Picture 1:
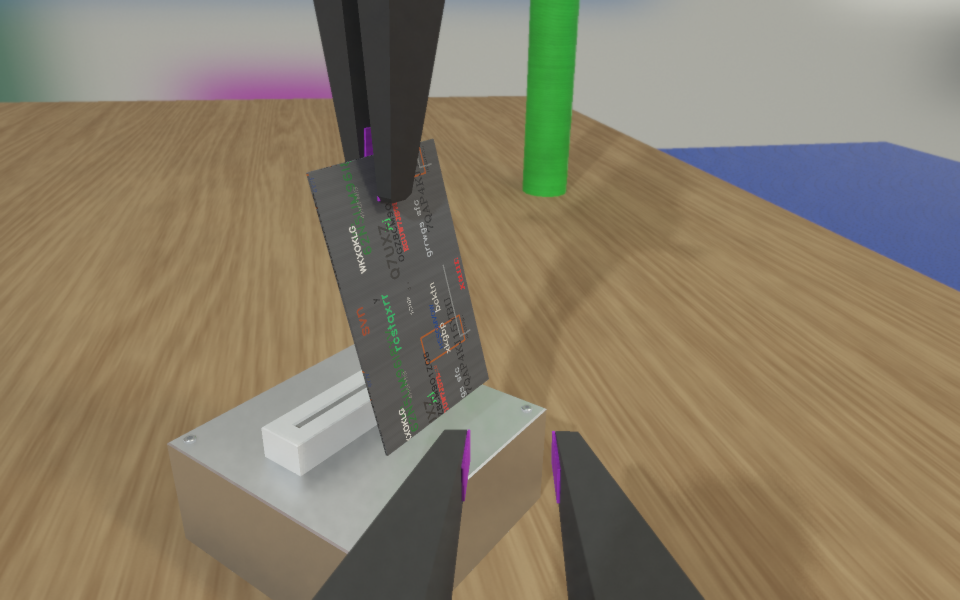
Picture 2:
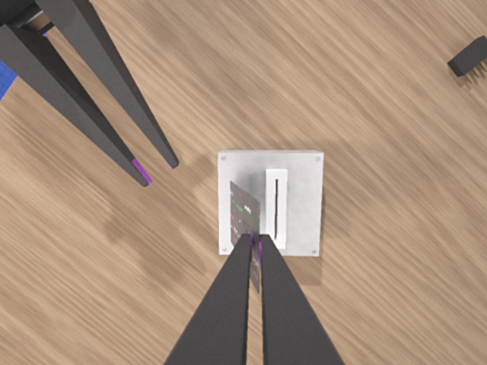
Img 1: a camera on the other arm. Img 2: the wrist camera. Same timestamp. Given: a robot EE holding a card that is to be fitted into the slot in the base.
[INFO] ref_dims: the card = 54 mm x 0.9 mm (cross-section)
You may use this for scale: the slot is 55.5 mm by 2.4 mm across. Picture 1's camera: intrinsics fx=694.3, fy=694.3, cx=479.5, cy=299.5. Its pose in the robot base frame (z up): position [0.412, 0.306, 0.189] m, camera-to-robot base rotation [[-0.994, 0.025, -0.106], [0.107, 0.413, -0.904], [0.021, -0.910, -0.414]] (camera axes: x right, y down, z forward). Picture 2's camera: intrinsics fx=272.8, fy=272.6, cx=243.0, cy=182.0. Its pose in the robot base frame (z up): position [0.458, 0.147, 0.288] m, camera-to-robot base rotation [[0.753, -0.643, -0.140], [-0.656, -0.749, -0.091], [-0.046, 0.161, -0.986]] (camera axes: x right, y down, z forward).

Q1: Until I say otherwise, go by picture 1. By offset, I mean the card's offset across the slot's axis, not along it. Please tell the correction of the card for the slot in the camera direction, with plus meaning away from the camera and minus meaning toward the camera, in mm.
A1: +27 mm
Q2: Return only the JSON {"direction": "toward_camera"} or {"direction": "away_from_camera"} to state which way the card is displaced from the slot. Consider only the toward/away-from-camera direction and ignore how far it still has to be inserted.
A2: {"direction": "toward_camera"}
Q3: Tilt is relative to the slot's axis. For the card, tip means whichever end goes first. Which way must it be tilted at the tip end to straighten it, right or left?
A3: left
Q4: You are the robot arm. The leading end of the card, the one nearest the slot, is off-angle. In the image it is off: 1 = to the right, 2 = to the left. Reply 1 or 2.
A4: 1
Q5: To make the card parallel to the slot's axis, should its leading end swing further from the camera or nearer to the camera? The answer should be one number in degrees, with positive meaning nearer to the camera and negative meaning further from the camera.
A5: -10
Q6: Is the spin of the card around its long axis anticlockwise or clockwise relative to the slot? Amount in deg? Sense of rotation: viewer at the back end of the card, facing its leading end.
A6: 0°
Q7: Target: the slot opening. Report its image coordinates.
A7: [355, 390]
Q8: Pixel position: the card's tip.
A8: [442, 414]
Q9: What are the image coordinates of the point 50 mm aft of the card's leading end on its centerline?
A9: [405, 269]
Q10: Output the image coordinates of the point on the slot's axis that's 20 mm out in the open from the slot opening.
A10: [352, 341]
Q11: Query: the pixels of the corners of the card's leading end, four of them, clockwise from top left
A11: [389, 453], [485, 380], [487, 381], [391, 454]
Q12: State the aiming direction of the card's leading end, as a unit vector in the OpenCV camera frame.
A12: [0.21, 0.94, 0.27]
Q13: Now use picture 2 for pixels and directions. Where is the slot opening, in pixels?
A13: [276, 210]
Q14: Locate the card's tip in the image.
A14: [230, 211]
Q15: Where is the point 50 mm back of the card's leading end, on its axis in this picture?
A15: [244, 229]
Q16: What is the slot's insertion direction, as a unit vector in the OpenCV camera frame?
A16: [0.05, -0.16, 0.99]
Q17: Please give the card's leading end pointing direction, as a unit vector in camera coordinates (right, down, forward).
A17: [-0.23, -0.14, 0.96]
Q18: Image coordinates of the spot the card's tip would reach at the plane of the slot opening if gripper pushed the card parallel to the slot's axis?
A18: [231, 209]
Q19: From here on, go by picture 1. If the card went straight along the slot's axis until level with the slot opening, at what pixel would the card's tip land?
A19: [442, 428]
